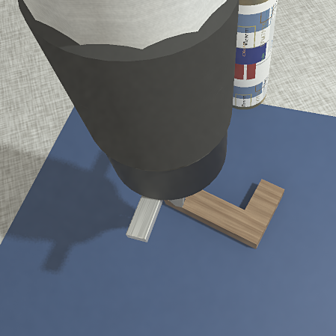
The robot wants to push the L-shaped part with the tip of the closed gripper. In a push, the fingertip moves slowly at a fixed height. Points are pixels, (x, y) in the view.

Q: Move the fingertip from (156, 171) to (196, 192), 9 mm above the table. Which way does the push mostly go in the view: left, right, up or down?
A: right

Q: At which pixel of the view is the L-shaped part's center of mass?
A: (228, 209)

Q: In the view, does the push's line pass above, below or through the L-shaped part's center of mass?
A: Through it

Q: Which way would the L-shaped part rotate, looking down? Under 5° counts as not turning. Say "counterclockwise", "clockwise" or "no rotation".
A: no rotation
